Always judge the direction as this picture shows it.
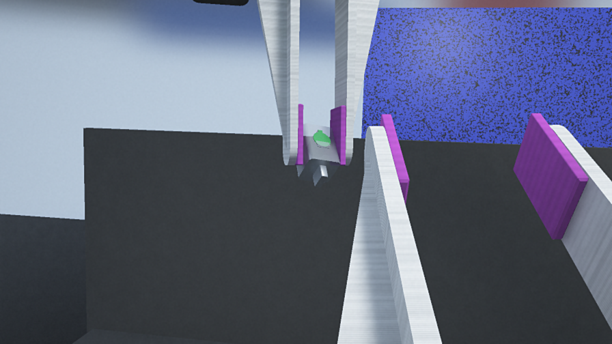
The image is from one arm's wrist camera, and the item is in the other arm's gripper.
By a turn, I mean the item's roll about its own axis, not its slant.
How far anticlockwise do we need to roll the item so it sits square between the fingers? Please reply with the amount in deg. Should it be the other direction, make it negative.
11.3
